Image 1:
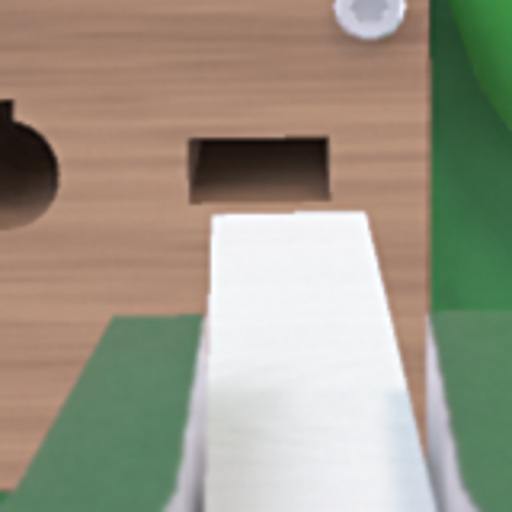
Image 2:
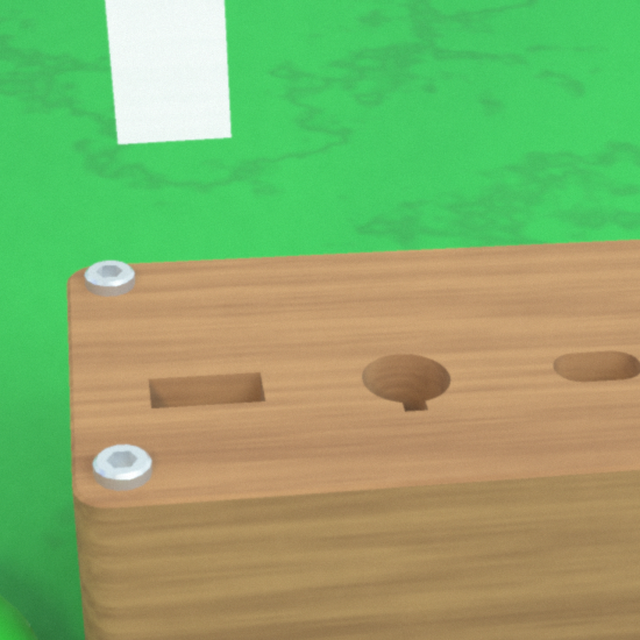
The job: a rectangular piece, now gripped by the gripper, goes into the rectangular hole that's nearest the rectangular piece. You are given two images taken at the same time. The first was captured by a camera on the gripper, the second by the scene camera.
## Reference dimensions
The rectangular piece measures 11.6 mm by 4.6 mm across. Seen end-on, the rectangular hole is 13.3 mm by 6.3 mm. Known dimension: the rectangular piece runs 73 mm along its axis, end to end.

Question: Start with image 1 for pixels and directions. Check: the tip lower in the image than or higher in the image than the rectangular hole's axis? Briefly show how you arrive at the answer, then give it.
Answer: Tip at (289, 242), rectangular hole at (259, 170)
Gap along the axis ≈ 34.4 mm
Pushed straight in, it lands at (289, 146)
Its miss has a component of 23.7 px toward the top of the picture
Scale that way ≈ 10.54 px/mm
Offset = 23.7 / 10.54 = 2.2 mm
=> Higher
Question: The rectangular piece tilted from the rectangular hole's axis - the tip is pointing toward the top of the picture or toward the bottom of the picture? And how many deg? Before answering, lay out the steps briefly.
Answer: Tip at (289, 242)
30 mm back along its center line: (302, 374)
If it were straight, that would be at (288, 366)
The difference has a component of 8.0 px toward the bottom of the picture
At about 15.16 px/mm, that's 8.0 / 15.16 = 0.5 mm
Its back end leans asin(0.5 / 30) = 1° that way, so its tip points toward the top of the picture
=> Up, 1°
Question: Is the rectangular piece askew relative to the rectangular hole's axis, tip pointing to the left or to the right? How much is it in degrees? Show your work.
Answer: Tip at (289, 242)
30 mm back along its center line: (302, 374)
If it were straight, that would be at (288, 366)
The difference has a component of 13.7 px to the right
At about 15.88 px/mm, that's 13.7 / 15.88 = 0.9 mm
Its back end leans asin(0.9 / 30) = 2° that way, so its tip points to the left
=> Left, 2°
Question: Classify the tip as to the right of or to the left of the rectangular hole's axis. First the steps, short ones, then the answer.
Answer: Tip at (289, 242), rectangular hole at (259, 170)
Gap along the axis ≈ 34.4 mm
Pushed straight in, it lands at (289, 146)
Its miss has a component of 30.1 px to the right
Scale that way ≈ 10.8 px/mm
Offset = 30.1 / 10.8 = 2.8 mm
=> Right
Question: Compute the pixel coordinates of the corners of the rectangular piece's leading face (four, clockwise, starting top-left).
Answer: (212, 215), (364, 212), (365, 270), (214, 273)
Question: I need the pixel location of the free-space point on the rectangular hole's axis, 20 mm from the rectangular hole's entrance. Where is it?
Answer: (255, 224)
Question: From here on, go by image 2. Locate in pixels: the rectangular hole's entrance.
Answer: (206, 390)
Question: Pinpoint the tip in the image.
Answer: (173, 131)
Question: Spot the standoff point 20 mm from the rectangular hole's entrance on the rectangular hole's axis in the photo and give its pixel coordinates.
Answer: (202, 240)
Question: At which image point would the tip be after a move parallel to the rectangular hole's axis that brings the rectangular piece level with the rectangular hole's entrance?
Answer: (183, 402)
